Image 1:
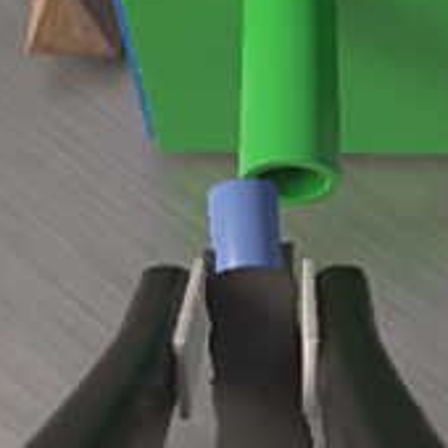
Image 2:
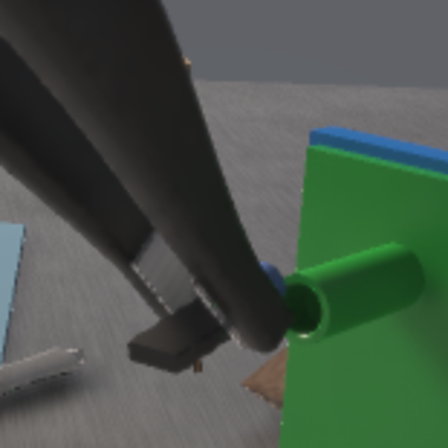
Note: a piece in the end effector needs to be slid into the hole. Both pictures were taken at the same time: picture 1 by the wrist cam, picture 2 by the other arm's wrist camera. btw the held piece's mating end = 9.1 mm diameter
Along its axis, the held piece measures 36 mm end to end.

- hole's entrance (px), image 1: (290, 184)
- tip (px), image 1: (243, 189)
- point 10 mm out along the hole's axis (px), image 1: (290, 252)
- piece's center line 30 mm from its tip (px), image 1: (262, 424)
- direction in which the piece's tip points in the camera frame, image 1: [-0.09, -0.97, 0.24]
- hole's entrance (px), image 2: (299, 309)
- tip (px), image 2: (266, 283)
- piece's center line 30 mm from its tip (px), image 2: (172, 345)
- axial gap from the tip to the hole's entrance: 3 mm
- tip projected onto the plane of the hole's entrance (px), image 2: (275, 280)
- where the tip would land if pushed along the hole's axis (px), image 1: (243, 169)
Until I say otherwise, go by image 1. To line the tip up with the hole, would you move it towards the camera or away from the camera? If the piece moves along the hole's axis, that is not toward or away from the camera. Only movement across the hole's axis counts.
away
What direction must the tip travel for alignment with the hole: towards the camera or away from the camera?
away
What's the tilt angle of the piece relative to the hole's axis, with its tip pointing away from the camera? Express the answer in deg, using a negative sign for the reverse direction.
-8.8
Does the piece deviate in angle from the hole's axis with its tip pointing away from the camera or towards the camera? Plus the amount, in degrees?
towards, 8.8°
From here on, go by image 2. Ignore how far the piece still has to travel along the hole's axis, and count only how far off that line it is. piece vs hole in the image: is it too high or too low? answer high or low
high
